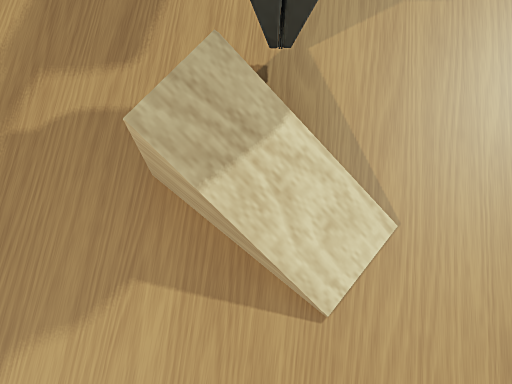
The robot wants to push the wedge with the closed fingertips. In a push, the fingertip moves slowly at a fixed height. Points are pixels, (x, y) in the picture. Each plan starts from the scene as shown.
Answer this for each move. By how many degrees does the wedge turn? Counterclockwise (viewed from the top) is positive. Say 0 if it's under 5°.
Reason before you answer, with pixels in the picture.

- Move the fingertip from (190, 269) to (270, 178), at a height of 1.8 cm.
Center of mass: (245, 165)
Looking along the push, its line passes 1.1 cm right of the center of mass.
Pushing on the right turns it counterclockwise.
Answer: 33

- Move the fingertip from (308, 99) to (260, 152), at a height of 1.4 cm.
Center of mass: (245, 165)
The line of the push goes through the center of mass.
That leaves almost no lever to turn it.
Answer: 0

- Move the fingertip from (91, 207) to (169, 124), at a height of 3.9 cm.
Center of mass: (245, 165)
Looking along the push, its line passes 2.4 cm left of the center of mass.
Pushing on the left turns it clockwise.
Answer: -16

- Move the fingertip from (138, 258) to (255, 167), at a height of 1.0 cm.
Center of mass: (245, 165)
Looking along the push, its line passes 0.1 cm right of the center of mass.
That leaves almost no lever to turn it.
Answer: 0

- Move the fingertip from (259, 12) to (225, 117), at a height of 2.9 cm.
Center of mass: (245, 165)
Looking along the push, its line passes 1.0 cm right of the center of mass.
Pushing on the right turns it counterclockwise.
Answer: 23

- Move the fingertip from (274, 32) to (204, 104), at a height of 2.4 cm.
Center of mass: (245, 165)
Looking along the push, its line passes 2.6 cm right of the center of mass.
Pushing on the right turns it counterclockwise.
Answer: 25

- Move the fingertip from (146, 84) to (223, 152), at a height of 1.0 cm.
Center of mass: (245, 165)
The line of the push goes through the center of mass.
That leaves almost no lever to turn it.
Answer: 0

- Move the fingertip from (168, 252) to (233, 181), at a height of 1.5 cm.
Center of mass: (245, 165)
The line of the push goes through the center of mass.
That leaves almost no lever to turn it.
Answer: 0
